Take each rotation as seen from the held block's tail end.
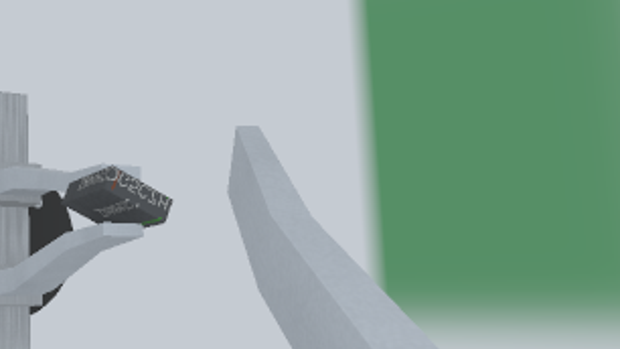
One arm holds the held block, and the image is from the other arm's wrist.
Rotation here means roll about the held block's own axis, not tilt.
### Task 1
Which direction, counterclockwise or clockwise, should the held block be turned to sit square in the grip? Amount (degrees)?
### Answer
25 deg clockwise
